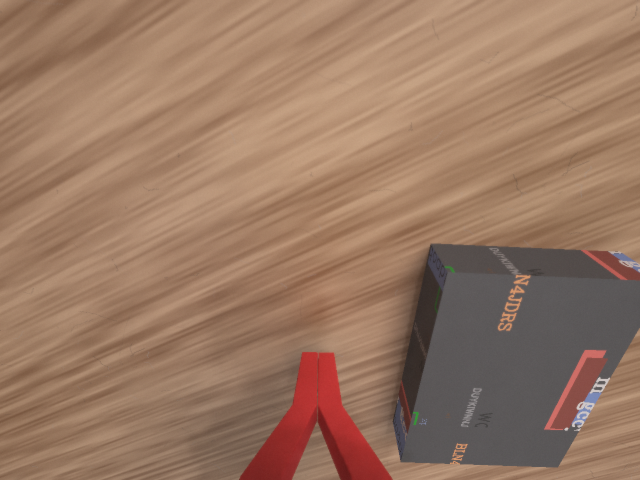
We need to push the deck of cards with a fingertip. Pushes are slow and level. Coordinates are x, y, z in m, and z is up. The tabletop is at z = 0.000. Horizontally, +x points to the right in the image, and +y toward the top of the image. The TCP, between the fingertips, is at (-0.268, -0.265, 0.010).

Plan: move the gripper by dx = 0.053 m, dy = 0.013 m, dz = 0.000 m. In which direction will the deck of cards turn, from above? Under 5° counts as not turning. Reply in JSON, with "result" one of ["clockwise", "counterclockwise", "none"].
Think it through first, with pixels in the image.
The push goes from (317, 361) to (461, 336).
In the image, it goes mostly right.
The center of mass is at (500, 366).
The push's line passes above the center of mass.
Pushing right, above the center of mass, turns it clockwise.
Answer: {"result": "clockwise"}
